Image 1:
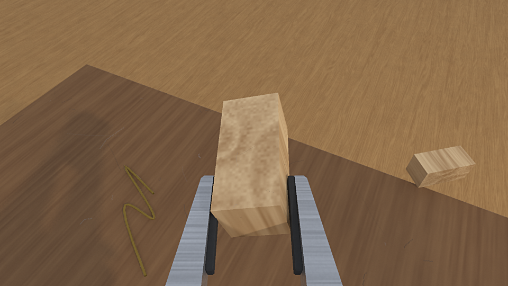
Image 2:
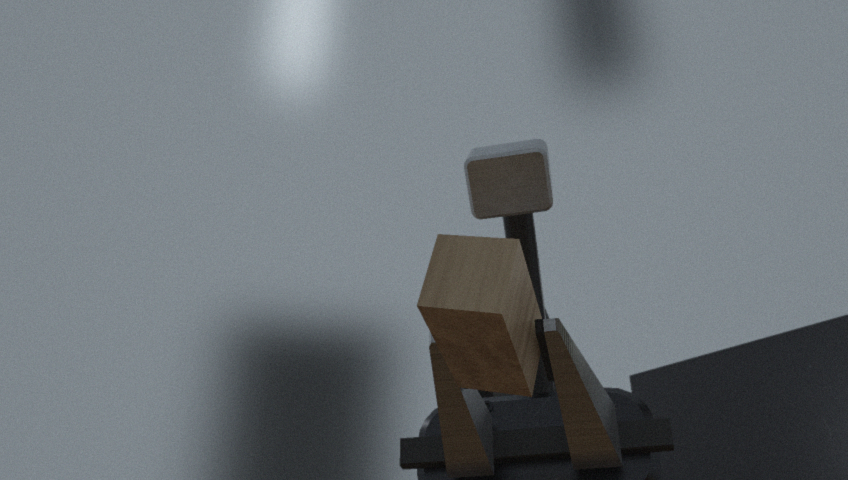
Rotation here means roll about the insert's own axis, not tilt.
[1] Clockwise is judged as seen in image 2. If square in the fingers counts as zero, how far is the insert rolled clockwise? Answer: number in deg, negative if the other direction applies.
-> 14
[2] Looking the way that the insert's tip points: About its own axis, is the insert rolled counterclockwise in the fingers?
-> Yes
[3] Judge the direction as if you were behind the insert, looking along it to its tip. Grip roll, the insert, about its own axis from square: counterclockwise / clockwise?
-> Counterclockwise
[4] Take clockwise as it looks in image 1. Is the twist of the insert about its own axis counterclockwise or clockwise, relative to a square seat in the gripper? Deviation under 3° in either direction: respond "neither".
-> Counterclockwise
